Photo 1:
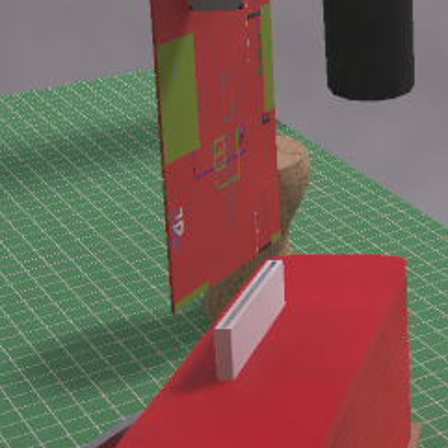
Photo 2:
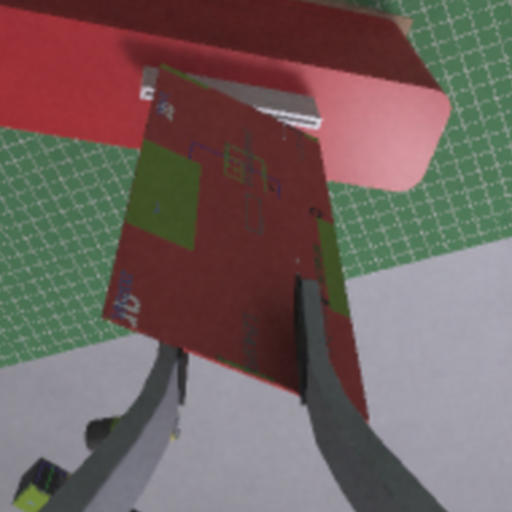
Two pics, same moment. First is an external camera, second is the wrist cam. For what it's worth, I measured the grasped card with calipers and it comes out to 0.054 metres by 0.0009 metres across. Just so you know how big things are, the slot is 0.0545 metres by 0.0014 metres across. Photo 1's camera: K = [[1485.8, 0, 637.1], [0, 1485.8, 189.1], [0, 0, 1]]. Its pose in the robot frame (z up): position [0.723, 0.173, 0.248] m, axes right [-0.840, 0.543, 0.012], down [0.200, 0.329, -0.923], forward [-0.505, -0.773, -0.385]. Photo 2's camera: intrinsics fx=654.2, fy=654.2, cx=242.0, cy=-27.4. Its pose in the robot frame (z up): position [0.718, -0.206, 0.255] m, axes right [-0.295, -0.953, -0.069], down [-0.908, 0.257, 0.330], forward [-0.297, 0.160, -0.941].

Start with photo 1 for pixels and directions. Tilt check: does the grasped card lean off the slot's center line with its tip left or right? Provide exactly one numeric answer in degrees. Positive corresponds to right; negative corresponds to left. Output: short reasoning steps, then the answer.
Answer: Tip at (229, 273)
50 mm back along its center line: (218, 80)
If it were straight, that would be at (218, 76)
The difference has a component of 0.6 px right
At about 4.29 px/mm, that's 0.6 / 4.29 = 0.1 mm
Its back end leans asin(0.1 / 50) = 0° that way
Answer: 0
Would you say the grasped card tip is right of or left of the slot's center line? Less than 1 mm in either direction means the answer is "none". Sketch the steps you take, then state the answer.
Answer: Tip at (229, 273), slot at (250, 292)
Gap along the axis ≈ 4.5 mm
Pushed straight in, it lands at (230, 290)
Its miss has a component of 20.1 px left
Scale that way ≈ 4.12 px/mm
Offset = 20.1 / 4.12 = 4.9 mm
Answer: left
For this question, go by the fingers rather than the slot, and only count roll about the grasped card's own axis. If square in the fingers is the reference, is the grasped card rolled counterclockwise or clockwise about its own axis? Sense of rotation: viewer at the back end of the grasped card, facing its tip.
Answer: clockwise
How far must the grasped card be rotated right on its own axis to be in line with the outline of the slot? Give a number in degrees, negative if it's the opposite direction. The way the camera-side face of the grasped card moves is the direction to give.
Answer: 15
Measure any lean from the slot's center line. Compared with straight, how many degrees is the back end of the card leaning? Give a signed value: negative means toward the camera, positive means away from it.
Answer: -5°
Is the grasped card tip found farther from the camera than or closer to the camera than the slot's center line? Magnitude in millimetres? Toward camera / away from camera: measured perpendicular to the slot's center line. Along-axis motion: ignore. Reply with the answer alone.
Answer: farther, 2.3 mm
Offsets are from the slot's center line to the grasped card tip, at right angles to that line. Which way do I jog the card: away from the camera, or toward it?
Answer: toward
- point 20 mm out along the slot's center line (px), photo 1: (246, 215)
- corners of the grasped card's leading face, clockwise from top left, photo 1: (174, 311), (275, 240), (278, 240), (178, 312)
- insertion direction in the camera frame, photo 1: [-0.01, 0.97, 0.24]
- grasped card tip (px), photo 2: (241, 102)
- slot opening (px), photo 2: (232, 108)
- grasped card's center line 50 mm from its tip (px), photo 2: (241, 224)
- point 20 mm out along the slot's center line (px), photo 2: (237, 148)
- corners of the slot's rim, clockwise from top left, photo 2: (148, 91), (314, 121), (312, 124), (147, 95)
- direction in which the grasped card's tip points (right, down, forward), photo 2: [0.00, -0.37, 0.93]
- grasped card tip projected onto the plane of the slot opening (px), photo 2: (240, 94)
